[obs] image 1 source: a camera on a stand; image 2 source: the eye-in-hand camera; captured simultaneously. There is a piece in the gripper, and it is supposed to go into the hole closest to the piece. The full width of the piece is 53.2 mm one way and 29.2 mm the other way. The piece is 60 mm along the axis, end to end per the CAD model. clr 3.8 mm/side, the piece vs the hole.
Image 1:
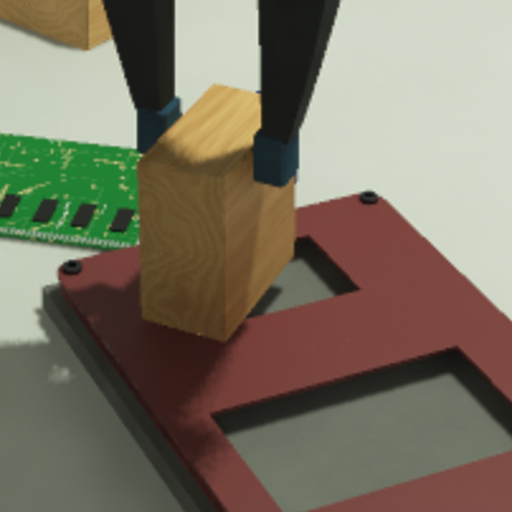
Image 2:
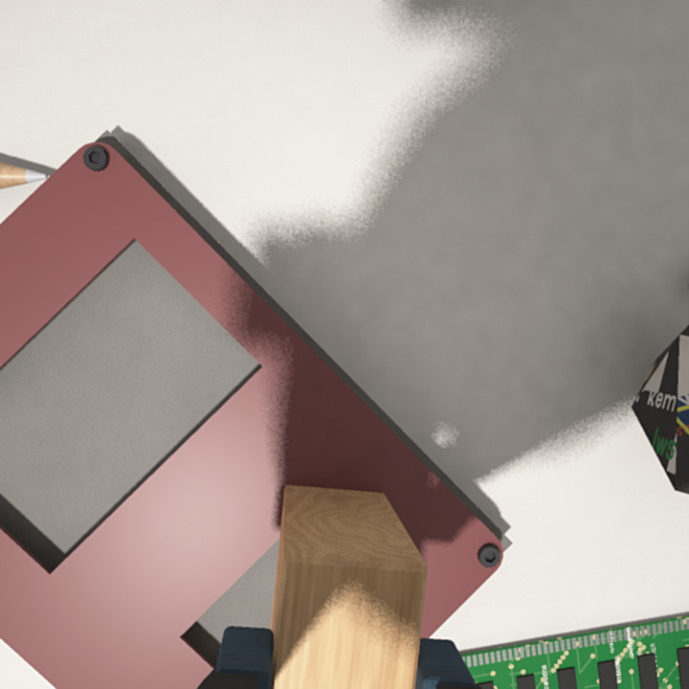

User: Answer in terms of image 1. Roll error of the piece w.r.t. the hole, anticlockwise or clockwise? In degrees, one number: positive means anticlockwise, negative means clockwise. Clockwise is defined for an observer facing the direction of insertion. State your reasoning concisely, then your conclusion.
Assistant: Across its leading end, its midline runs from (181, 278) to (258, 298)
Matched to the hole, that would run from (202, 266) to (238, 310)
So it's rolled about 40° anticlockwise
Answer: 40
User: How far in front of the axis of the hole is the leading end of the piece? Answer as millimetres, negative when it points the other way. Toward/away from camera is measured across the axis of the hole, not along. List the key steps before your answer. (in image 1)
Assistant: Image 1: leading end at (219, 288), hole at (252, 282)
Image 2: leading end at (325, 577), hole at (297, 605)
Let g be the gap along the axis, d the offset away from image 1's camera, and s the offset to the right in image 1
s ≈ -10.4 mm
In image 1 it looks -2.3 mm out along the axis: 0.84 g + 0.55 d + 0.01 s = -2.3
In image 2 it looks -7.4 mm out along the axis: 0.43 g + 0.86 d + 0.28 s = -7.4
Solving: g = 1.2 mm, d = -5.8 mm
Answer: 5.8
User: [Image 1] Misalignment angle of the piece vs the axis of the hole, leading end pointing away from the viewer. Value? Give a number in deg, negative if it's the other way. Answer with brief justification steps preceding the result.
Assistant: Leading end at (219, 288)
50 mm back along its center line: (218, 156)
If it were straight, that would be at (222, 154)
The difference has a component of 1.9 px toward the viewer
At about 1.59 px/mm, that's 1.9 / 1.59 = 1.2 mm
Its back end leans asin(1.2 / 50) = 1° that way, so its leading end points away from the viewer
Answer: 1
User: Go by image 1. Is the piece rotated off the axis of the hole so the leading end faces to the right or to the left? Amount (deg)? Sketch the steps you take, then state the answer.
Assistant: Leading end at (219, 288)
50 mm back along its center line: (218, 156)
If it were straight, that would be at (222, 154)
The difference has a component of 3.3 px to the left
At about 3.22 px/mm, that's 3.3 / 3.22 = 1.0 mm
Its back end leans asin(1.0 / 50) = 1° that way, so its leading end points to the right
Answer: 1° right
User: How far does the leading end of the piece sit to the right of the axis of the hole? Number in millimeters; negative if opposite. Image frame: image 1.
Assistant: -10.4
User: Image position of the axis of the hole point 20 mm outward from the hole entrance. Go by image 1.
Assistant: (253, 229)
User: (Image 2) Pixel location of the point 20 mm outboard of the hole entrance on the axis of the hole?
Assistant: (297, 641)
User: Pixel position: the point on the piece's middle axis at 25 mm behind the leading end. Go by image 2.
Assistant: (330, 616)
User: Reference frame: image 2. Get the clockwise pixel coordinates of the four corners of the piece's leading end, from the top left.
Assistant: (287, 487), (380, 494), (361, 666), (269, 661)
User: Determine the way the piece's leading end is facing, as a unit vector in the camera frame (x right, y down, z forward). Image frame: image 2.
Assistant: [-0.09, -0.02, 1.00]
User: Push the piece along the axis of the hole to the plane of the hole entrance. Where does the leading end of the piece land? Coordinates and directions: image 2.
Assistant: (325, 576)
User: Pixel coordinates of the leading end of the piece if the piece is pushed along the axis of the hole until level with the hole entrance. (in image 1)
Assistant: (219, 291)
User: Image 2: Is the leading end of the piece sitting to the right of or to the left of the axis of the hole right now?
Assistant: Right
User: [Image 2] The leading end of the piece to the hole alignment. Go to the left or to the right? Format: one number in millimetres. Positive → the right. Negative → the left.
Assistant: -8.5
